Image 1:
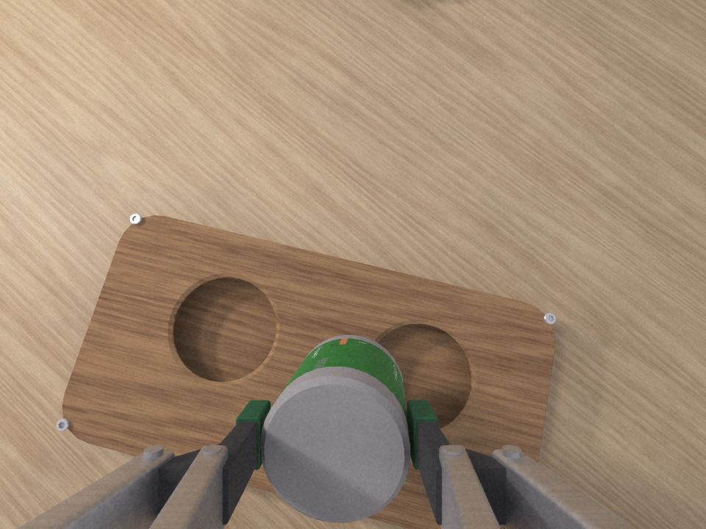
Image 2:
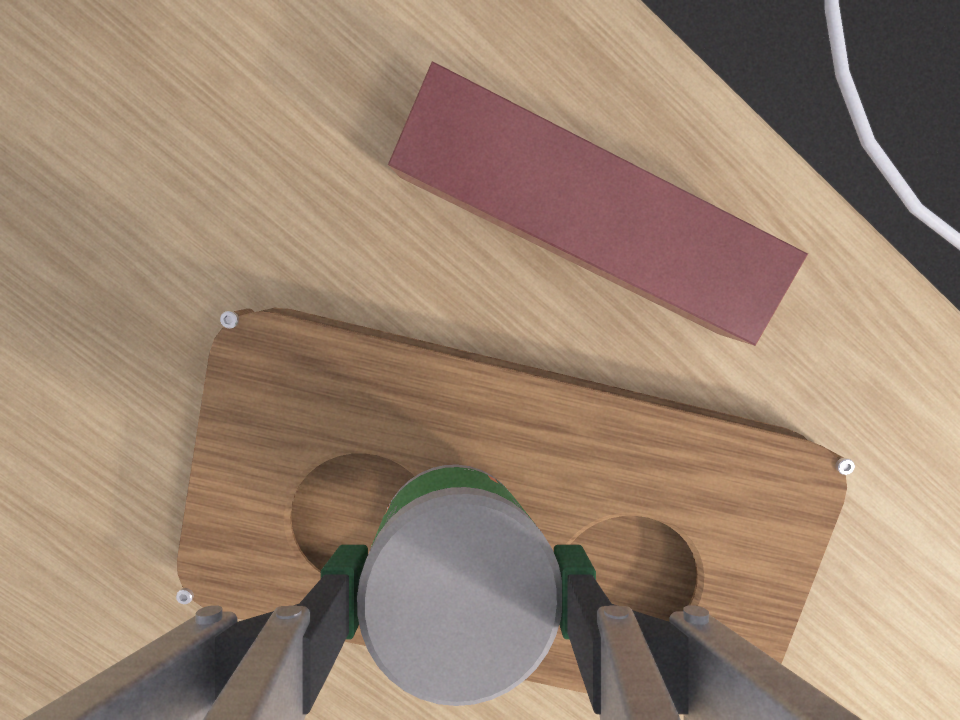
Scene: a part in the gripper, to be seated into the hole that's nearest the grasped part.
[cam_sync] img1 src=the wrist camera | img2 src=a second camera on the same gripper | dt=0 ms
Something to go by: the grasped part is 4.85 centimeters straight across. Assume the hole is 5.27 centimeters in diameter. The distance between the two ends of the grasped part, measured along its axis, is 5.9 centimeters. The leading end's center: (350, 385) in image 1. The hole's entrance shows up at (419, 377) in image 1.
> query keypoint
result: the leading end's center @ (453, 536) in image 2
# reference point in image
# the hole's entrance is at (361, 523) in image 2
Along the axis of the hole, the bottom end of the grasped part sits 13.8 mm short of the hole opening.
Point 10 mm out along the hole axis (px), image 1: (422, 379)
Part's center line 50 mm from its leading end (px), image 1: (336, 439)
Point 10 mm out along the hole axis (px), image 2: (355, 537)
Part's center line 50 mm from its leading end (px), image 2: (460, 588)
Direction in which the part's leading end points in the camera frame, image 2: [-0.09, 0.06, 0.99]
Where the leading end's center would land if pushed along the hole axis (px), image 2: (454, 517)
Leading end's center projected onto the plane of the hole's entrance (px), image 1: (350, 382)

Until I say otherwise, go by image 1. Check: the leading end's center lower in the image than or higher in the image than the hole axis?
Lower

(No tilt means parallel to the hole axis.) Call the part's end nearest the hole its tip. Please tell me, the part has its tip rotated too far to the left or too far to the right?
Too far to the right.

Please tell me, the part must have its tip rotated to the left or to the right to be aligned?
To the left.

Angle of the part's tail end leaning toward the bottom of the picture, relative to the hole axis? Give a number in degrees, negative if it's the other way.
14
